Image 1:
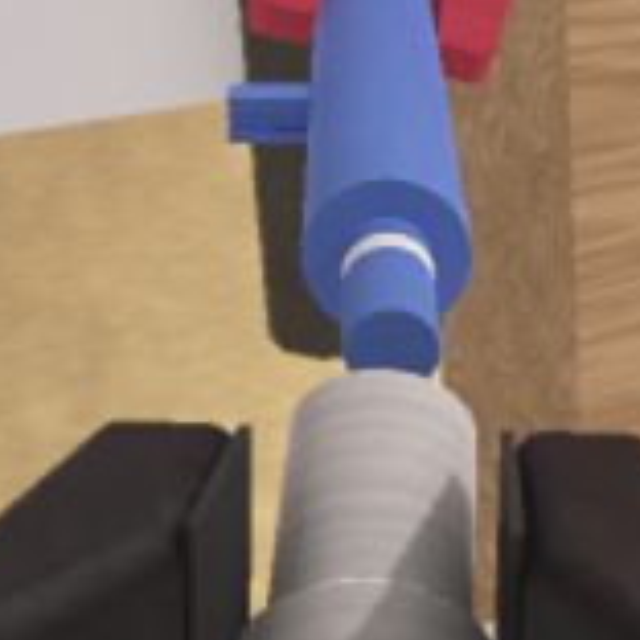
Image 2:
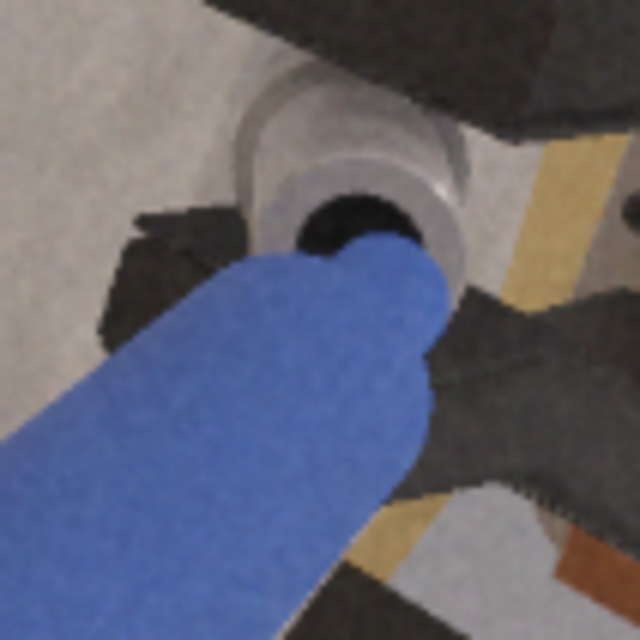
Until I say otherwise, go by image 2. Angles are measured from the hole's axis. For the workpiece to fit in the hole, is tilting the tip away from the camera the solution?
No
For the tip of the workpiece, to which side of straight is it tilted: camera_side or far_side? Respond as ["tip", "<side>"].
["tip", "far_side"]
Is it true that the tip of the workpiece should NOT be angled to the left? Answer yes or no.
no
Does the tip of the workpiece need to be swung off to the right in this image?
No.
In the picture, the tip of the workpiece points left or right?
right
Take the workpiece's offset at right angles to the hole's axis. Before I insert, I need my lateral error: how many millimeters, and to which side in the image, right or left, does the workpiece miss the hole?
1.4 mm, right
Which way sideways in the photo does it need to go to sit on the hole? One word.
left
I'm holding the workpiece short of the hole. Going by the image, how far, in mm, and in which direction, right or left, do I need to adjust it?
1.4 mm, left
